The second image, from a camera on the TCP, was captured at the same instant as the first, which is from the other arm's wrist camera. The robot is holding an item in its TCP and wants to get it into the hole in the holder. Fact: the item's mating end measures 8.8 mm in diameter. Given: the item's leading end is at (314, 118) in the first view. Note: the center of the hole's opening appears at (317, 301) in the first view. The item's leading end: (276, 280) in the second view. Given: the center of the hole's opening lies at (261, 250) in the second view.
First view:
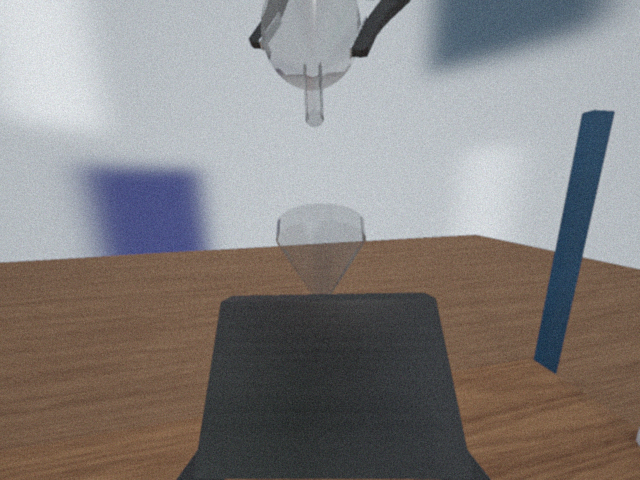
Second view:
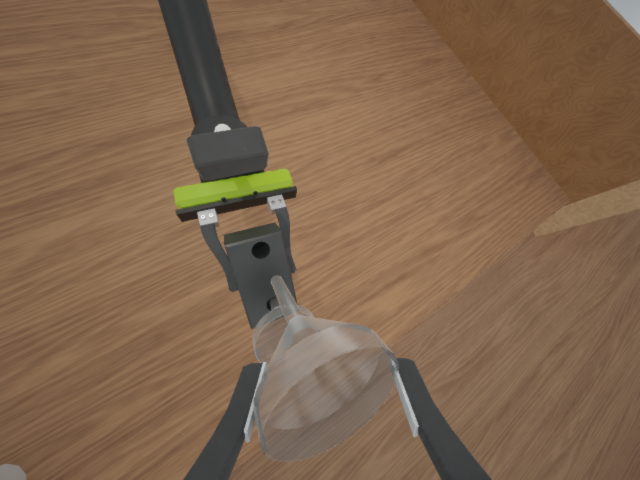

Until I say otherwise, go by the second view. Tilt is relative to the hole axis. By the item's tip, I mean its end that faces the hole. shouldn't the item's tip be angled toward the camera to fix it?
no

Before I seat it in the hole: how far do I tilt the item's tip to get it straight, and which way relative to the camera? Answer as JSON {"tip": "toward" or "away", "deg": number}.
{"tip": "away", "deg": 6}

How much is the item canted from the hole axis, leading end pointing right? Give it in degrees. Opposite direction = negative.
-1

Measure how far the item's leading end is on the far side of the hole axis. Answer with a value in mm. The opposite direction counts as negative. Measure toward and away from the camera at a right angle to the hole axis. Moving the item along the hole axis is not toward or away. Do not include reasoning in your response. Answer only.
-4.8

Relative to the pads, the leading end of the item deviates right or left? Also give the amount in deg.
24° left
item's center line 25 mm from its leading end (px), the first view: (313, 83)
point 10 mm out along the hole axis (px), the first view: (316, 266)
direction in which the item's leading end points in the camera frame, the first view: [0.04, 0.87, -0.50]
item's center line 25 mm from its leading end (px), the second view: (288, 305)
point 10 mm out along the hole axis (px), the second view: (262, 254)
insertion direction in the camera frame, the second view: [-0.38, -0.31, 0.87]
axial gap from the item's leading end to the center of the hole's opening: 66.3 mm
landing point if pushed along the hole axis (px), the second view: (260, 245)
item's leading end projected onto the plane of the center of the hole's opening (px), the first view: (315, 298)

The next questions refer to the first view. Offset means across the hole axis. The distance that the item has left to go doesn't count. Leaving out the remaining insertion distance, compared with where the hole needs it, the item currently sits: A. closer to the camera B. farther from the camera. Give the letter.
A

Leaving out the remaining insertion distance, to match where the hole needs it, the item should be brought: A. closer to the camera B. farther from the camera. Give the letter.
B
